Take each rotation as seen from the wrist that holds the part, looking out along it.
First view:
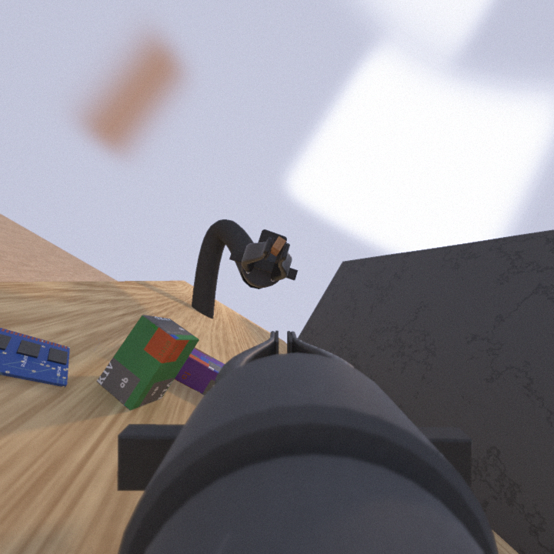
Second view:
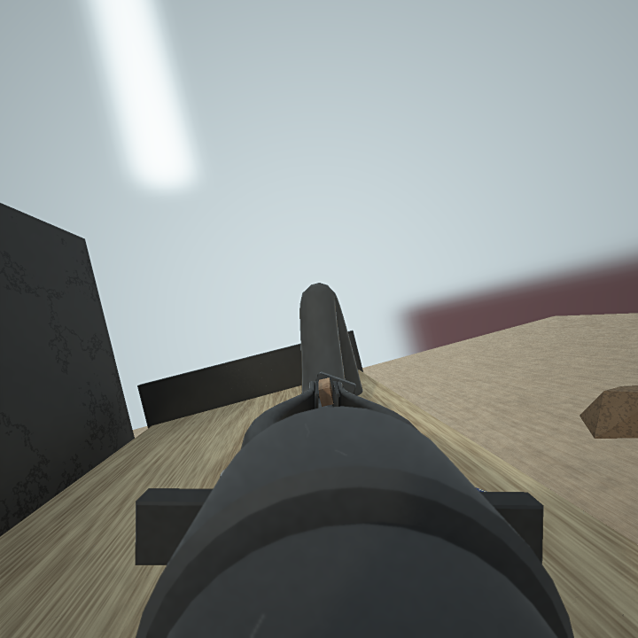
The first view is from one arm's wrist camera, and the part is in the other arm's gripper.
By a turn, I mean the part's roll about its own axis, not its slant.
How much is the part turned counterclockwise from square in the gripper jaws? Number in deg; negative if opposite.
15
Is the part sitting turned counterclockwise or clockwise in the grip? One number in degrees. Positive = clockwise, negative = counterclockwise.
-15
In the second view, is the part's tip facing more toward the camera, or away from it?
Away
